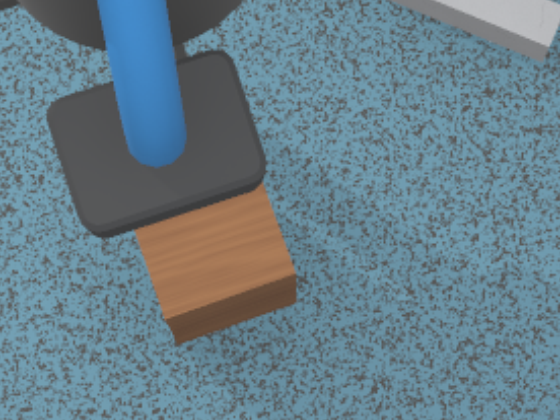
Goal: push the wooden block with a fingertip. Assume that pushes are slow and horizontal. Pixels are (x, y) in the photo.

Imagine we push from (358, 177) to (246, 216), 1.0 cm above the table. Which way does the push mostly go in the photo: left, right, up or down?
left

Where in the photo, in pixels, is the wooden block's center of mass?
(214, 254)

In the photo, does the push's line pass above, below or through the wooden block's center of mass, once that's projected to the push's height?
Above it

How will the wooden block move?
It slides, and turns counterclockwise by about 10° (seen from above).
